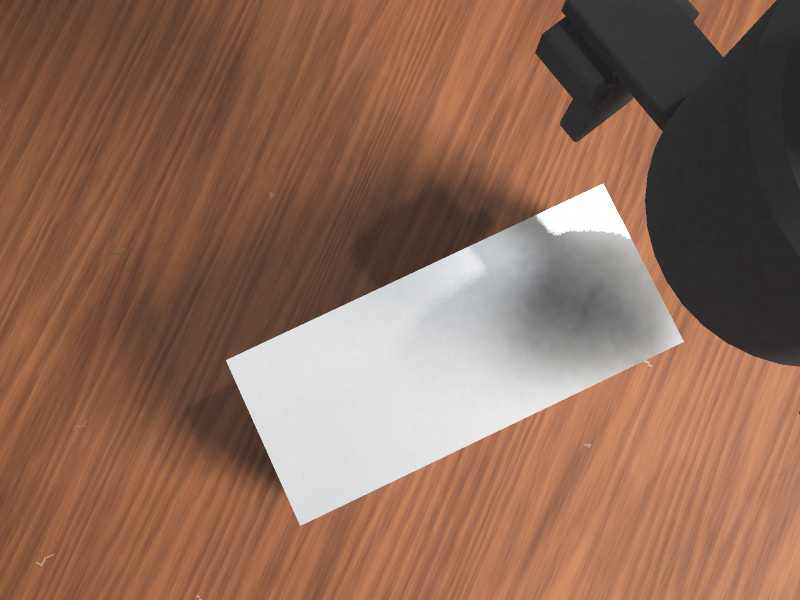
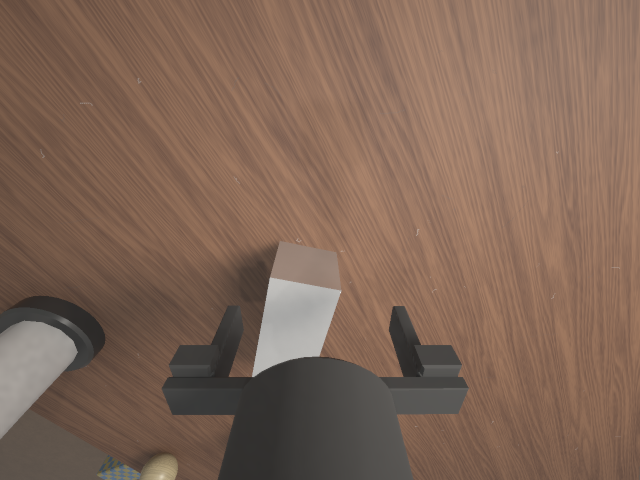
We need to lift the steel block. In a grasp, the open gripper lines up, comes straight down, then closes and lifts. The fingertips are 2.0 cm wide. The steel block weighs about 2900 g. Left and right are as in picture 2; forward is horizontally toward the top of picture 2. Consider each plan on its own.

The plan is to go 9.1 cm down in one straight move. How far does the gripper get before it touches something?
About 8.2 cm

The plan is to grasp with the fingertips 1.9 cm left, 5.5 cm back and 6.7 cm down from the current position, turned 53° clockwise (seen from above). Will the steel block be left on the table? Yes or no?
Yes
